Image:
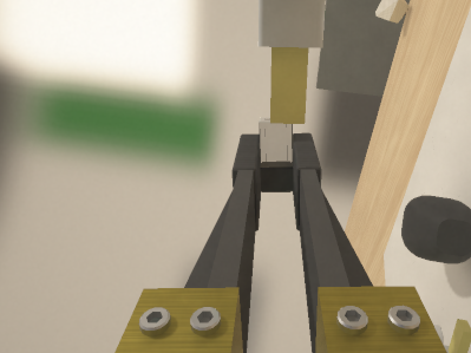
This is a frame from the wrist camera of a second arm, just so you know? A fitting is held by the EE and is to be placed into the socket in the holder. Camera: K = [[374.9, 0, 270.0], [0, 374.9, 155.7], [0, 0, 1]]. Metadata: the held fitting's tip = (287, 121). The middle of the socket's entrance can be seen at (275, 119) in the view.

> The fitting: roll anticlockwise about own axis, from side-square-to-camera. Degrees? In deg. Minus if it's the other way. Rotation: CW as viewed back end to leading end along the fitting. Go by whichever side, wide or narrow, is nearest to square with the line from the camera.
1.8
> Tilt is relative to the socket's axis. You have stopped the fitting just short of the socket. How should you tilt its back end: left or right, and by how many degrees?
Left, 2.2°
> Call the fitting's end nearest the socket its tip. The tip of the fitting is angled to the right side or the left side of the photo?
It is angled to the left side.
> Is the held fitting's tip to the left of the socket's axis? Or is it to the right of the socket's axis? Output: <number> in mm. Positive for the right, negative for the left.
3.4
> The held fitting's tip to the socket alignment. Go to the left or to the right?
Left
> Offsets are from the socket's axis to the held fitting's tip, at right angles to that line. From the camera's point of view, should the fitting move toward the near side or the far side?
Toward the far side.
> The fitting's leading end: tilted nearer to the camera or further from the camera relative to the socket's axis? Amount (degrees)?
Further, 2.9 degrees
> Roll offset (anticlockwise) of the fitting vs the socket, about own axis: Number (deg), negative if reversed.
-1.1
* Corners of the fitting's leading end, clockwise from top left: (271, 119), (302, 120), (303, 124), (271, 123)
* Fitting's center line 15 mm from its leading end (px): (289, 57)
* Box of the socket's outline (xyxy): [264, 117, 286, 120]
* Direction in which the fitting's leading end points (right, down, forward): [-0.02, 0.95, 0.32]
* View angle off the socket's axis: 79.9 degrees
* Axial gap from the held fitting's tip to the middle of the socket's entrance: 9.4 mm
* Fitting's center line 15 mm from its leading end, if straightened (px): (286, 57)
